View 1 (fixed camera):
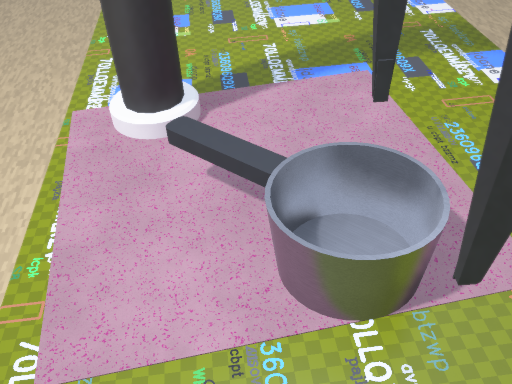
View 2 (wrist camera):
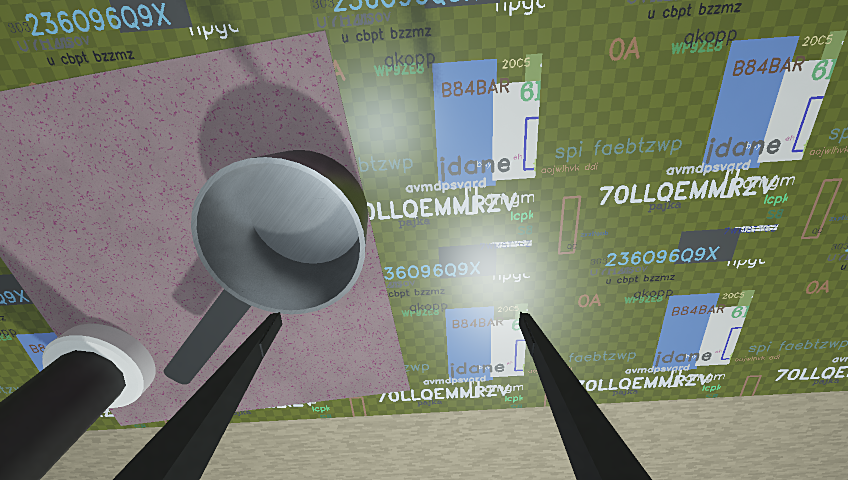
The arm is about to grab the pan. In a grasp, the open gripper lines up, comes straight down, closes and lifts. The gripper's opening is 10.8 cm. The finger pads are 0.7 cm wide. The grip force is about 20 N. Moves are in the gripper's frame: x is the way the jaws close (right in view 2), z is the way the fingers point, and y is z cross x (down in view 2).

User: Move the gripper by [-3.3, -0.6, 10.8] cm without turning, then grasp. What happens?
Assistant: It's held firmly, and lifts cleanly.

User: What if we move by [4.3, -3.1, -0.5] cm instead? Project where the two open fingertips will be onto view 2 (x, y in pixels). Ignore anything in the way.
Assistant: [370, 261] and [635, 261]

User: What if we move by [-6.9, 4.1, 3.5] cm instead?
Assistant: [196, 340] and [380, 340]

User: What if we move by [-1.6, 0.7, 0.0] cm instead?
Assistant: [248, 330] and [482, 330]
